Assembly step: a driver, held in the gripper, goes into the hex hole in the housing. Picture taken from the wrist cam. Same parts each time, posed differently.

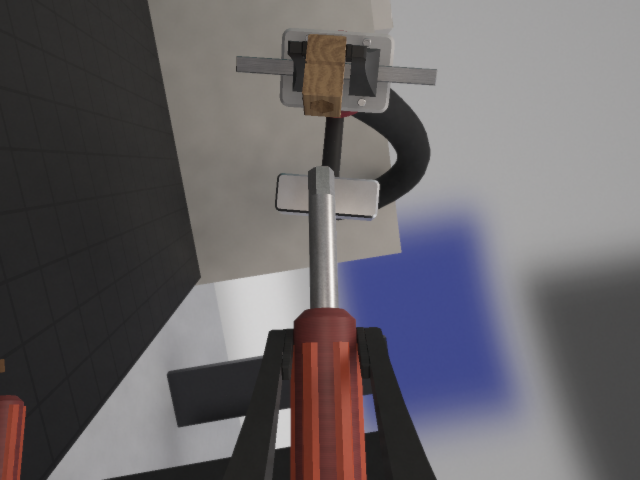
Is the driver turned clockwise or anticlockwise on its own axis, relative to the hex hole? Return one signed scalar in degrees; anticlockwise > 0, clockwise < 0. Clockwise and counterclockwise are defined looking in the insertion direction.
22.6

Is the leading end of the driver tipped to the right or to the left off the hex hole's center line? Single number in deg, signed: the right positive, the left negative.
-6.1

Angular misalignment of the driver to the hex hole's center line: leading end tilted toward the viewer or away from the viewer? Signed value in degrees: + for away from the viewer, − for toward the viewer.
2.4

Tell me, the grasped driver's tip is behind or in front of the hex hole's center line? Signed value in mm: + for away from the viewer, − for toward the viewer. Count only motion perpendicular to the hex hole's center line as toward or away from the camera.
0.5
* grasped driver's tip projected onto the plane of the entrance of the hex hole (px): (326, 107)

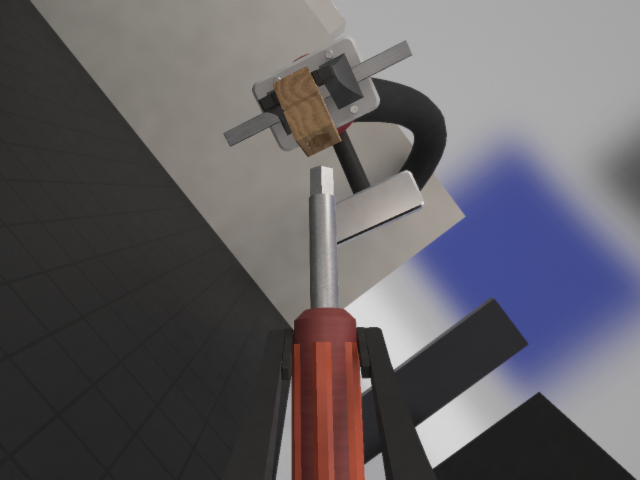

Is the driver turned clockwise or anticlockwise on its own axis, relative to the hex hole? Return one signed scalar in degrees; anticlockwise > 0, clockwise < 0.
-15.0

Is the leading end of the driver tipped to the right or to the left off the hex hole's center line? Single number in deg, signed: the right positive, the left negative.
19.4

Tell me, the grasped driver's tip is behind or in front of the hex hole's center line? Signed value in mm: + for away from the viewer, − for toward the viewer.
2.7
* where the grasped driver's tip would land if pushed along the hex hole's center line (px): (312, 148)

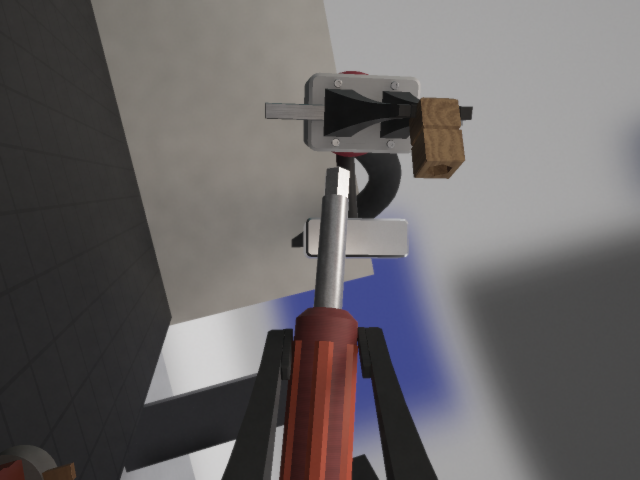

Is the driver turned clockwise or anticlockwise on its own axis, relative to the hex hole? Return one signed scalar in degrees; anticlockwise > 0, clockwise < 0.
0.4

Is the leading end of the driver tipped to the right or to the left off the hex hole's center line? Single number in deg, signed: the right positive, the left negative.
5.4

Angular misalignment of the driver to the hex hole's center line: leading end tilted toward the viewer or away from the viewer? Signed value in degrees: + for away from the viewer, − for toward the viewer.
1.6

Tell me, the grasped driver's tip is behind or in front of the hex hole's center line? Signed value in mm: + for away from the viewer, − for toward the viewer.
-7.2
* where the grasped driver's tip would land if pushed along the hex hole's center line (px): (337, 170)

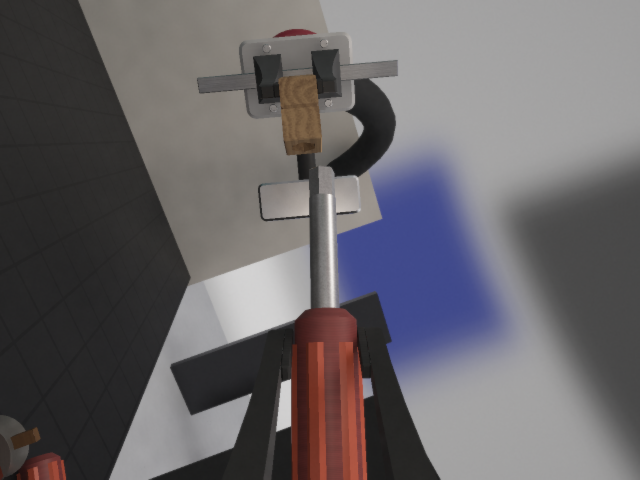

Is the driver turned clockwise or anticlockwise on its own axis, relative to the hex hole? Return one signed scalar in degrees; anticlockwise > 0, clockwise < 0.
13.2

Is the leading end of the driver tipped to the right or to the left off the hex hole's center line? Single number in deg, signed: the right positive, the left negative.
3.9

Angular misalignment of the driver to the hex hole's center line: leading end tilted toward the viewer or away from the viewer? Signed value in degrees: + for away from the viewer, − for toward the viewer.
6.6

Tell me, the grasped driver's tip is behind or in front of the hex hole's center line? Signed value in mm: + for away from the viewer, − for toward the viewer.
-7.9
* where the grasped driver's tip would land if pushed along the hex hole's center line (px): (318, 136)

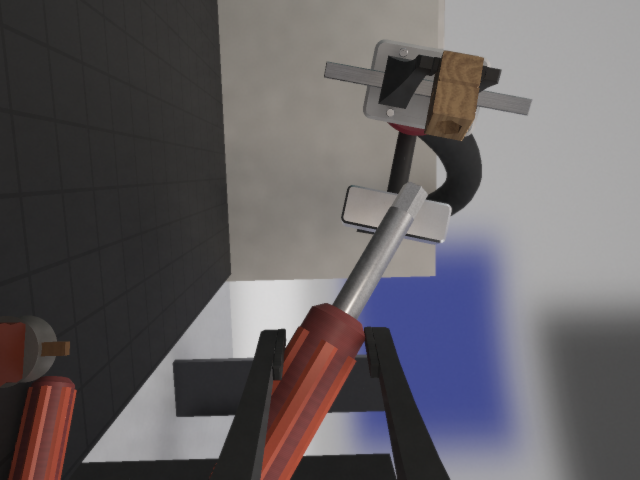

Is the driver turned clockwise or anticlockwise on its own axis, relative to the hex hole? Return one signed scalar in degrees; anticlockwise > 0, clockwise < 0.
-15.0

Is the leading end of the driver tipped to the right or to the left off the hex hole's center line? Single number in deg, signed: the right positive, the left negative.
18.3

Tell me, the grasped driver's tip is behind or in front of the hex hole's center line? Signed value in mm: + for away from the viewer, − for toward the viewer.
3.4
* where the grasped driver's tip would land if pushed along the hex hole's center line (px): (427, 130)

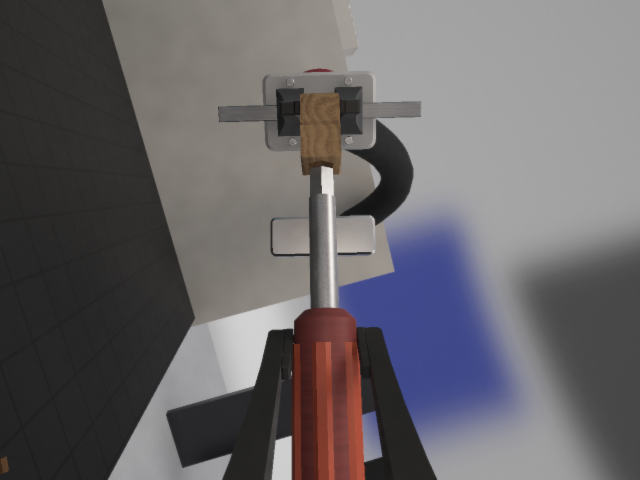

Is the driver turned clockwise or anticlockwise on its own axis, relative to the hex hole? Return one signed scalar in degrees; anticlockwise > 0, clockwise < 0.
0.0

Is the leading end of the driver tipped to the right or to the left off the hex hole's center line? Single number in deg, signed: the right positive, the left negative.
0.0

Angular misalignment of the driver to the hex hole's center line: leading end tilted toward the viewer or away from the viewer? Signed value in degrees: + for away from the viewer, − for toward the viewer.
0.0

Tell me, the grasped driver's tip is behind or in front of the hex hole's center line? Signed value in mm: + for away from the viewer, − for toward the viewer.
0.0
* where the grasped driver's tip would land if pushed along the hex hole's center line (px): (321, 166)

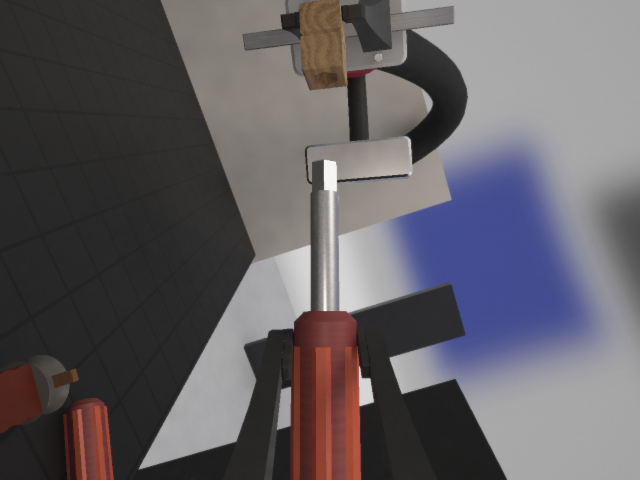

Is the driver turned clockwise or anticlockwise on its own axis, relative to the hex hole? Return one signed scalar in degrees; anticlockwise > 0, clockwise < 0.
-8.5

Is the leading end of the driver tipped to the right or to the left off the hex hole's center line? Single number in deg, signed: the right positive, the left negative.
2.1

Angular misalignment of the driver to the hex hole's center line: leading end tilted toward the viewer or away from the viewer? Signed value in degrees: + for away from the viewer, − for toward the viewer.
-0.5

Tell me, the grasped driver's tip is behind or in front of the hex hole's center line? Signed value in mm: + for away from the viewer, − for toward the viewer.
0.7
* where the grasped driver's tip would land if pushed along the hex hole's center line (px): (320, 79)

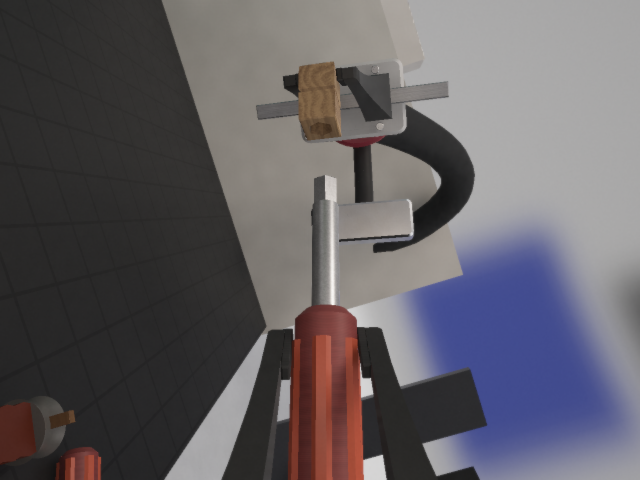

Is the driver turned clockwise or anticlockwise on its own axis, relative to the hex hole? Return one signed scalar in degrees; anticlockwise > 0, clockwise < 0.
-9.9

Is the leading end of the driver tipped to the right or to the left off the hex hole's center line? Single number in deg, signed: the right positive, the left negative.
0.7

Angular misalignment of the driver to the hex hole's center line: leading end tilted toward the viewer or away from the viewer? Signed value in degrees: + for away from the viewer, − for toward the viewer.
5.7

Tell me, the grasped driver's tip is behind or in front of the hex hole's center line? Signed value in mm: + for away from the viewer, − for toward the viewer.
-0.2
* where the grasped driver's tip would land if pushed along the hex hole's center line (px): (324, 128)
